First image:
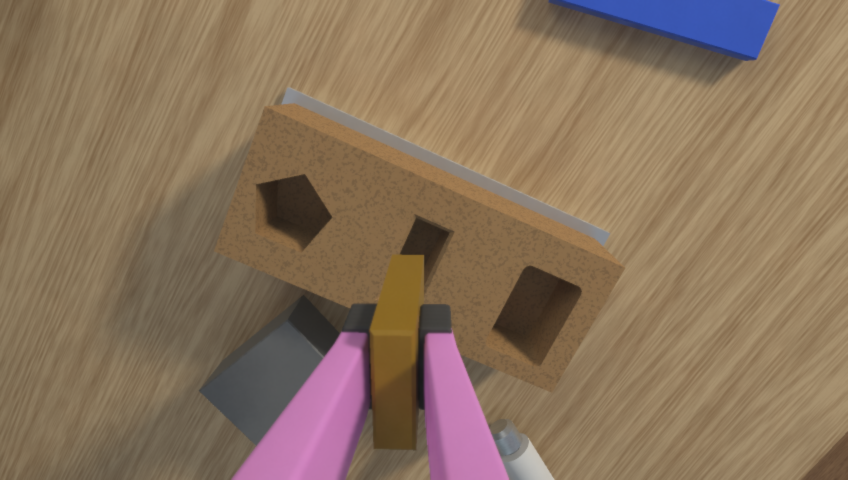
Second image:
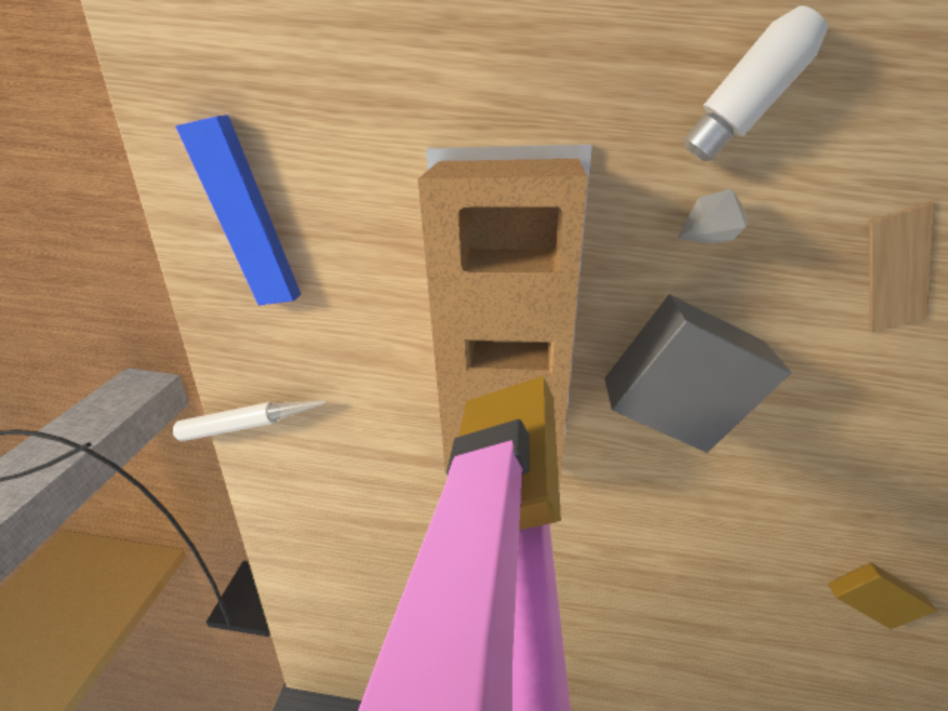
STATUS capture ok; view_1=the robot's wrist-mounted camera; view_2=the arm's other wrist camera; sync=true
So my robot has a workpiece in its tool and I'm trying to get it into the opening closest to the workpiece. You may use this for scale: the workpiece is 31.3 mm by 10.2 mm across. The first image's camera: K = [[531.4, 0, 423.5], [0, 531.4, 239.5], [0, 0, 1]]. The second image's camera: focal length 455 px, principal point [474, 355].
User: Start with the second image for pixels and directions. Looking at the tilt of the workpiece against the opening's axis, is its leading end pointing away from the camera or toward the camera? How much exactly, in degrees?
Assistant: 0°
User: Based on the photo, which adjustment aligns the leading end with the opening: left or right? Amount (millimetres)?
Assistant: left, 1.6 mm
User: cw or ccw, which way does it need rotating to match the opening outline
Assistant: cw
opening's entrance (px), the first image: [414, 266]
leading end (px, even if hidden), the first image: [408, 298]
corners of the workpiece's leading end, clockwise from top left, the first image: [395, 256], [421, 256], [421, 339], [396, 339]
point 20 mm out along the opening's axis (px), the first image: [411, 284]
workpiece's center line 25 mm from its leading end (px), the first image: [403, 332]
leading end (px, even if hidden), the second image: [509, 397]
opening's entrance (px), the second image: [508, 357]
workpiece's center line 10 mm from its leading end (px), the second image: [508, 414]
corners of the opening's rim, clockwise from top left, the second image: [468, 342], [550, 344], [549, 372], [469, 369]
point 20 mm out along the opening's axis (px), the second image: [506, 383]
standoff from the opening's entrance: 29.2 mm
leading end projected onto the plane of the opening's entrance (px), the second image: [512, 357]
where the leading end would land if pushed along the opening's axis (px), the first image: [412, 269]
